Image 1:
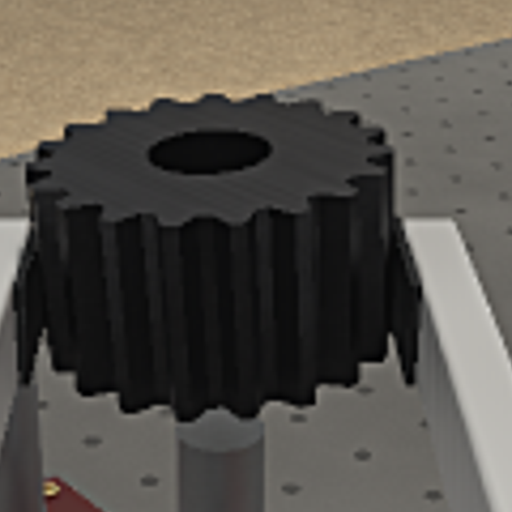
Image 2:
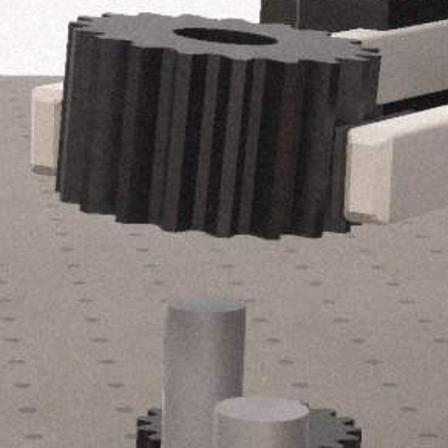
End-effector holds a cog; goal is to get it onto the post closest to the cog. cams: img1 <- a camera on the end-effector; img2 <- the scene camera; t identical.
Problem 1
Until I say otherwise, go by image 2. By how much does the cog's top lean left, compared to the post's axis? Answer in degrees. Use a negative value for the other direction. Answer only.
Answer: -4

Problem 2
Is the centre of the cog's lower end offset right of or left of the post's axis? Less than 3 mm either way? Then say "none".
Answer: none

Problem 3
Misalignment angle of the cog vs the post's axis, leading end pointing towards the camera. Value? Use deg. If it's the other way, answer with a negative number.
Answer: 0
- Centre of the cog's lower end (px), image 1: (220, 330)
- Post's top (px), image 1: (220, 428)
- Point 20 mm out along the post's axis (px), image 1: (220, 267)
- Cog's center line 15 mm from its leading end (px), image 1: (212, 204)
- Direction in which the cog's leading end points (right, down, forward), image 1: [0.05, 0.89, 0.45]
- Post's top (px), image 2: (205, 303)
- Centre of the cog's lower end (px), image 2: (209, 205)
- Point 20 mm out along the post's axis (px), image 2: (211, 144)
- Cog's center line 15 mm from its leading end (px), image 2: (220, 84)
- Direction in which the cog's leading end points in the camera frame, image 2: [-0.10, 0.96, 0.27]
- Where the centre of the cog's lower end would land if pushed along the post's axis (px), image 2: (205, 303)
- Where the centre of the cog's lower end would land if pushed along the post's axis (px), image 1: (220, 428)
